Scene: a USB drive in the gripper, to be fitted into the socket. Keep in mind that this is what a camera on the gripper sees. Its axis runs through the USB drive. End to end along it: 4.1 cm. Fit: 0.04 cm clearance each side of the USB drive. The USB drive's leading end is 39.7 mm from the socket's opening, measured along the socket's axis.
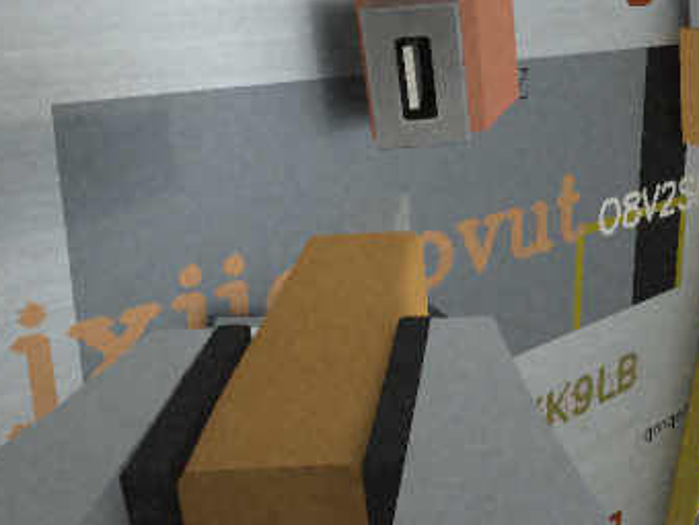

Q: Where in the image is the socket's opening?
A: (416, 78)
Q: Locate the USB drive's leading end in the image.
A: (390, 244)
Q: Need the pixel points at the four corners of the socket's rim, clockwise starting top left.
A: (393, 38), (429, 35), (438, 118), (403, 120)
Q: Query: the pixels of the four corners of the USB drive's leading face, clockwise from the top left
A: (363, 192), (407, 190), (416, 294), (374, 296)
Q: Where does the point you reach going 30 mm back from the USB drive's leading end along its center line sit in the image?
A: (328, 436)
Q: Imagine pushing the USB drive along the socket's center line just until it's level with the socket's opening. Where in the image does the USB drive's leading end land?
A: (414, 131)
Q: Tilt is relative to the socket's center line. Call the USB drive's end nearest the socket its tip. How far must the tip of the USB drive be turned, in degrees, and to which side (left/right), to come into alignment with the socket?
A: 2.8 degrees, left
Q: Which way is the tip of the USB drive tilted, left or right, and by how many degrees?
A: Right, 2.8 degrees
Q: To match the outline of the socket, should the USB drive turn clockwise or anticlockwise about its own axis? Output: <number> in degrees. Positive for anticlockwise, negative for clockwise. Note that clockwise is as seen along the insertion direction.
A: 1.6
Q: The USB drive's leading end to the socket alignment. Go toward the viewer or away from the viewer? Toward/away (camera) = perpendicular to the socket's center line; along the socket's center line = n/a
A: toward
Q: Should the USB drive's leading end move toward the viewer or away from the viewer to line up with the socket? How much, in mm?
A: toward, 8.1 mm
